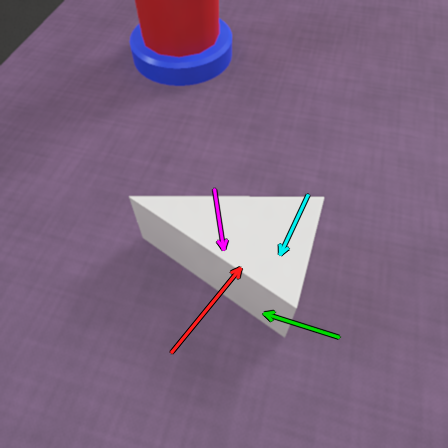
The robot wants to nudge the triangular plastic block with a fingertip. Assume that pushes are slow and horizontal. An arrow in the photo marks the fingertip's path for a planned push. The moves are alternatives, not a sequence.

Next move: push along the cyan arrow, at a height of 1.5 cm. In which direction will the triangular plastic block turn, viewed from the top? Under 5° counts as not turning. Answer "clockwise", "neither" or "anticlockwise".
clockwise

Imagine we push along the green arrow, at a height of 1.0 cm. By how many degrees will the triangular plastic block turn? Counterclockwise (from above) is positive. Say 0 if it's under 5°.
-22
